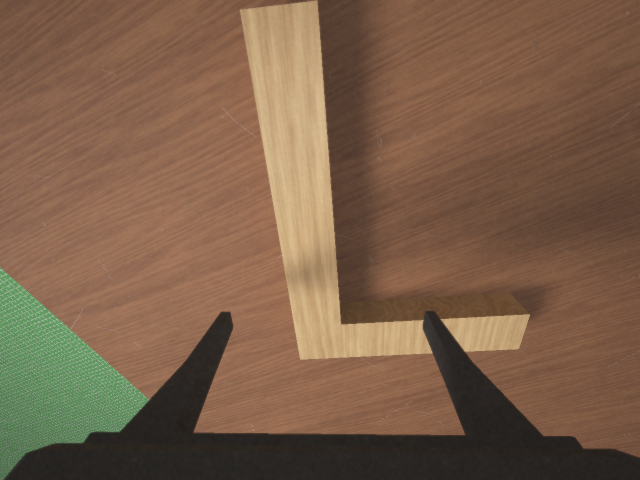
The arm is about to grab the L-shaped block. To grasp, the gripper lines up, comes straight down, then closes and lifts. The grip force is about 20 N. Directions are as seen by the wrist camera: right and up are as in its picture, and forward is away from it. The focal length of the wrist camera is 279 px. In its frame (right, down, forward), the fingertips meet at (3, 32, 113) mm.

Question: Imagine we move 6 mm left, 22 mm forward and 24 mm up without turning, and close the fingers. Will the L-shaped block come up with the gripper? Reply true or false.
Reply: true
